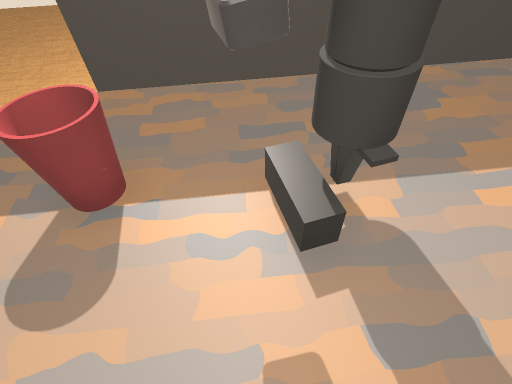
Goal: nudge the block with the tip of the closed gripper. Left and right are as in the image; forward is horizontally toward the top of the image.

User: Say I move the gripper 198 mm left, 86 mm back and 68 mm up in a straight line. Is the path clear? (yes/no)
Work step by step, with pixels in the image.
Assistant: Path of the gripper's tip: (340, 178) to (49, 207)
Height above the table: 13 mm to 82 mm
After 22 mm, a finger hits the block at (315, 166).
Answer: no
